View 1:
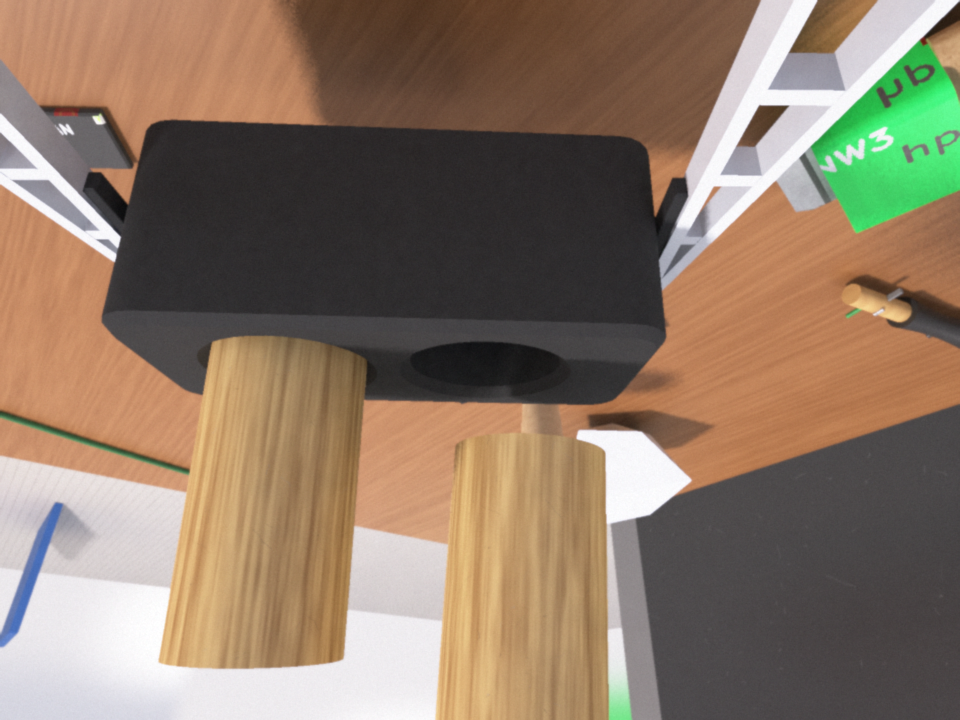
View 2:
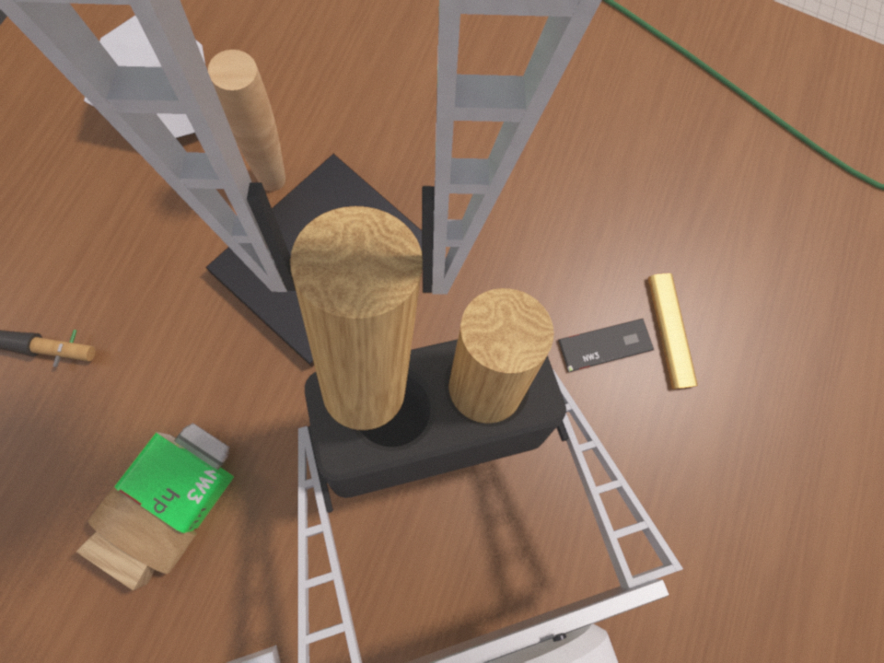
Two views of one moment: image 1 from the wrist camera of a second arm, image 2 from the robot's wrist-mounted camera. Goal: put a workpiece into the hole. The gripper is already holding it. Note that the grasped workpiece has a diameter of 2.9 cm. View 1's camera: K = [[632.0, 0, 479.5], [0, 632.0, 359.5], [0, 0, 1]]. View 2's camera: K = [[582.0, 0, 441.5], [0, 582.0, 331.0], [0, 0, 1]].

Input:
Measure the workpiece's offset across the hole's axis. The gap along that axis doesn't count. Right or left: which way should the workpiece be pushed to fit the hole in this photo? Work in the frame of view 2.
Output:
It should be pushed to the right.

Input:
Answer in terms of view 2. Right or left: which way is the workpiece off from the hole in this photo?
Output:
It's off to the left.

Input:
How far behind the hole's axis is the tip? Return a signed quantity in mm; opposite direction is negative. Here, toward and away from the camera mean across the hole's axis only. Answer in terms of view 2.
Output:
3.4

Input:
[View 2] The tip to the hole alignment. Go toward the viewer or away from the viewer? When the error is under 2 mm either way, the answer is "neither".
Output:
toward
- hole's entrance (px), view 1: [484, 373]
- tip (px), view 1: [529, 452]
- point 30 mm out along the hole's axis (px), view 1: [483, 532]
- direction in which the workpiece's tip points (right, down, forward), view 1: [0.06, -0.93, 0.36]
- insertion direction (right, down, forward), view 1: [0.01, -0.94, 0.35]
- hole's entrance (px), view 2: [392, 407]
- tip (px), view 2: [363, 390]
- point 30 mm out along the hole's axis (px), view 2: [390, 380]
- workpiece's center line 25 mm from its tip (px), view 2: [362, 363]
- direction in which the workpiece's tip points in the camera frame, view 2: [-0.10, 0.42, 0.90]
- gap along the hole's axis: 14.5 mm
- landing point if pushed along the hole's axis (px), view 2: [366, 402]
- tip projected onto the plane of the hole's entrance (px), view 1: [528, 381]

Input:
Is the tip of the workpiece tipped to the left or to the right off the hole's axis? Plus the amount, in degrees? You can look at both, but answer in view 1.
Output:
3° right

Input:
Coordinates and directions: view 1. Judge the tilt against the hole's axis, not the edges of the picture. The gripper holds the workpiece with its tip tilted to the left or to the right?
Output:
The tip is tilted to the right.
